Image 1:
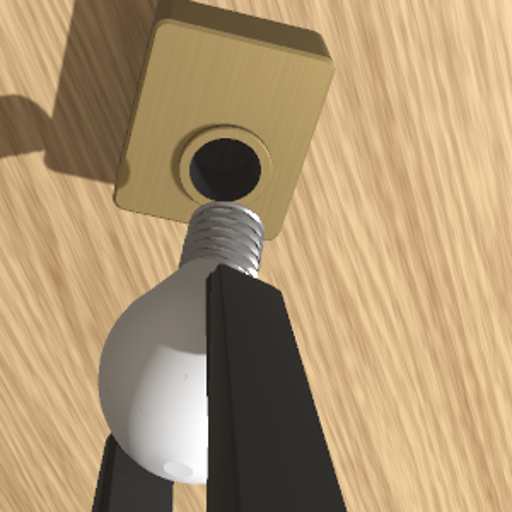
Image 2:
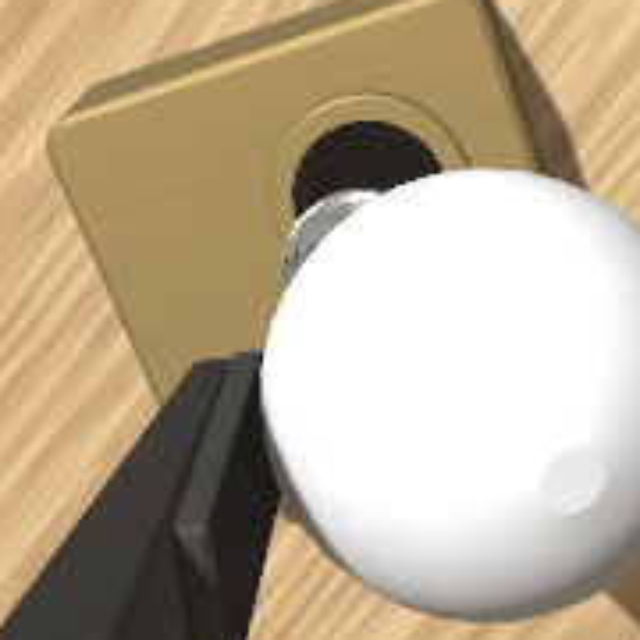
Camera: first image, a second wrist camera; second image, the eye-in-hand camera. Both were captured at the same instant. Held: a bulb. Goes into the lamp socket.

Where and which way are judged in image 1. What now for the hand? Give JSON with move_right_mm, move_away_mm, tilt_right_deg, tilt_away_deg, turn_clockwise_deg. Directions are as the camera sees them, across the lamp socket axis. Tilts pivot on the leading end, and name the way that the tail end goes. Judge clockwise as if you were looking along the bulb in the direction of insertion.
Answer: {"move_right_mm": 0.2, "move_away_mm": -0.1, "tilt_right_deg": 11, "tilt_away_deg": -16, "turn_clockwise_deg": 0}
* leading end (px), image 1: x=227, y=225
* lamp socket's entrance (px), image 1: x=225, y=170
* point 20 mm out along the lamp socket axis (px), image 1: x=227, y=211
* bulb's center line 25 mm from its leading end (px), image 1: x=208, y=318
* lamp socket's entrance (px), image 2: x=370, y=198
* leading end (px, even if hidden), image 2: x=357, y=268
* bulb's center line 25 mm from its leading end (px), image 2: x=436, y=345
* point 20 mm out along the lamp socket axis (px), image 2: x=359, y=249
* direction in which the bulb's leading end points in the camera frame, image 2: [-0.36, -0.36, 0.86]
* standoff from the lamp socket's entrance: 26.1 mm
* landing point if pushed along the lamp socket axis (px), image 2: x=372, y=199
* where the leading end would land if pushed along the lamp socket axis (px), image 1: x=224, y=171

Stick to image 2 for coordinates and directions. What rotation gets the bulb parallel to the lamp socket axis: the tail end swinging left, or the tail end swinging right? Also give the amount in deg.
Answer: 19° left

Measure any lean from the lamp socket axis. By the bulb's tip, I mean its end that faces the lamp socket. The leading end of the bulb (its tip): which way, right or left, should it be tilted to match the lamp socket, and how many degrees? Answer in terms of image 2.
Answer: Right, 19°
